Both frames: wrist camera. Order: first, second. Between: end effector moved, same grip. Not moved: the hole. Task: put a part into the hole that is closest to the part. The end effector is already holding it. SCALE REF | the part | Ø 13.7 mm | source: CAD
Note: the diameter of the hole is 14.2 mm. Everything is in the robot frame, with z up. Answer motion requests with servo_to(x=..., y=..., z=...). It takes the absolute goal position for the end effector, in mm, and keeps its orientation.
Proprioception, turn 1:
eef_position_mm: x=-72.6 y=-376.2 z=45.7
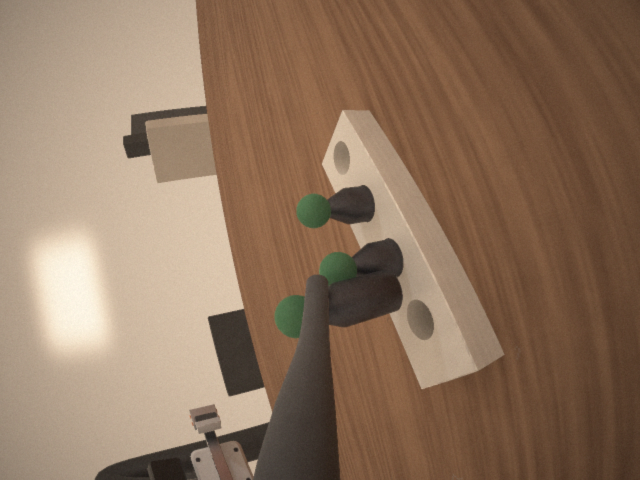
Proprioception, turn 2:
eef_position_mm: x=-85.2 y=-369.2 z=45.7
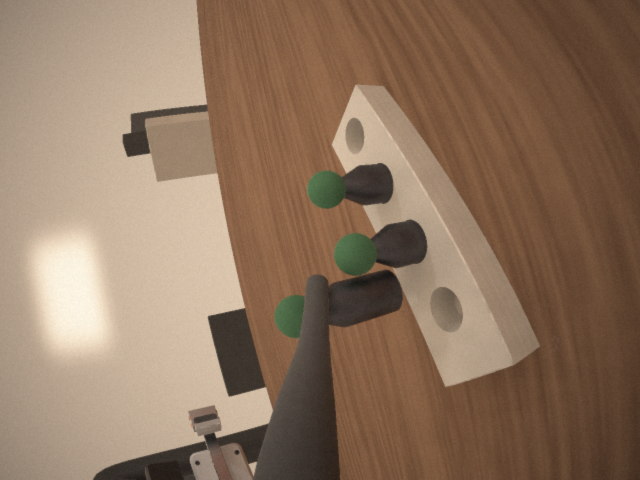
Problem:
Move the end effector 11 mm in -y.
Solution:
servo_to(x=-85.2, y=-380.2, z=45.7)

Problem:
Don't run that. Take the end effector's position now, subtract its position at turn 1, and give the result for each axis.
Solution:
x=-12.6 y=7.0 z=0.0

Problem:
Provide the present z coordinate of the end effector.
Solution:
45.7 mm
